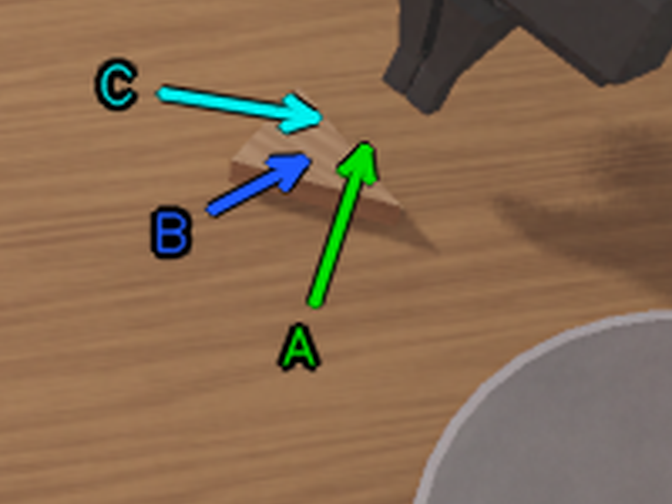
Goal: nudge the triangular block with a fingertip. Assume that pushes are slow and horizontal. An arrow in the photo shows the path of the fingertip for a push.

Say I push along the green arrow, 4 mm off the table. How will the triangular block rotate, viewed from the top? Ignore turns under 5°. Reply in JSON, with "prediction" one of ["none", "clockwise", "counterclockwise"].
{"prediction": "counterclockwise"}

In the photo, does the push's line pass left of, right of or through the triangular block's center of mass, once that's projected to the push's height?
Right of it

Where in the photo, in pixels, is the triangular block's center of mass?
[308, 160]

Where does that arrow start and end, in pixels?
From [314, 302] to [365, 149]
